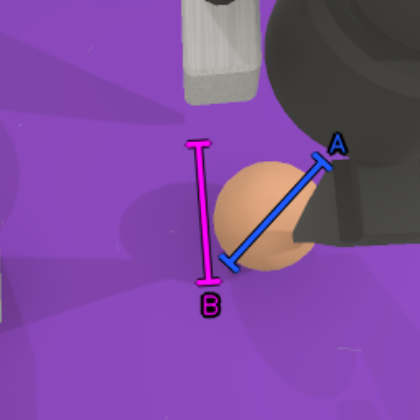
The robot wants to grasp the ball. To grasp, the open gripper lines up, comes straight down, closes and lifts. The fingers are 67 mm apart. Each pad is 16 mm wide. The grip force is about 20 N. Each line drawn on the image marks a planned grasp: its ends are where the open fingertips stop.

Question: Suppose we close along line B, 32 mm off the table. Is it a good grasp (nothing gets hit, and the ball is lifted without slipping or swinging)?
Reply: No.
